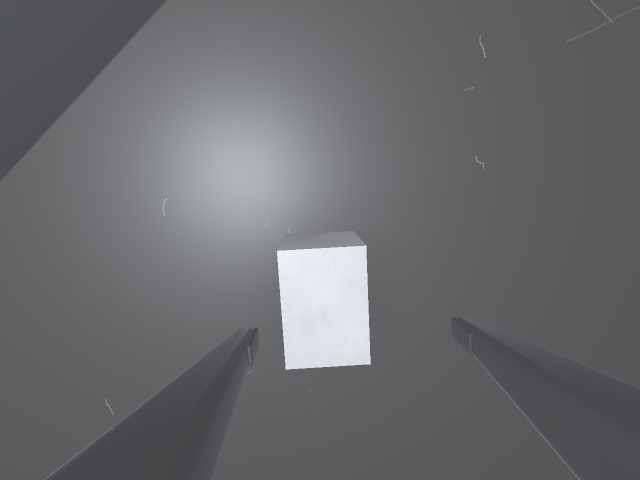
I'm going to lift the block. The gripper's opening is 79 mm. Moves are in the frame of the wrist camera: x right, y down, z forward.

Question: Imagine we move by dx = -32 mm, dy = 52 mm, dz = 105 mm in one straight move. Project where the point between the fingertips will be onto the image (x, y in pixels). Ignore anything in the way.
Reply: [294, 369]

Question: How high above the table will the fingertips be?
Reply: -12 mm

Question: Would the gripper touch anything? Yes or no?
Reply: Yes

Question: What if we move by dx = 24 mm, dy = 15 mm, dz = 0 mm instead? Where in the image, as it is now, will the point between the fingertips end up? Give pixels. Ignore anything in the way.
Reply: [412, 367]

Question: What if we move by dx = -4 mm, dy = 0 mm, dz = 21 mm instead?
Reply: [341, 319]

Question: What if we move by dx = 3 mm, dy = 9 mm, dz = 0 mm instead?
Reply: [361, 352]

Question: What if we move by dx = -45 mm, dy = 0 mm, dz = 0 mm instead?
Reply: [245, 331]

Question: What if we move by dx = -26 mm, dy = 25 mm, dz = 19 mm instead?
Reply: [294, 374]

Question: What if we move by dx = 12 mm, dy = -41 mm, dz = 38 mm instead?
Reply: [372, 232]

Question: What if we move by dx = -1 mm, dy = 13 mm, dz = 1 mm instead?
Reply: [352, 361]

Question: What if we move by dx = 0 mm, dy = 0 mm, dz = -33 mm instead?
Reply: [365, 356]
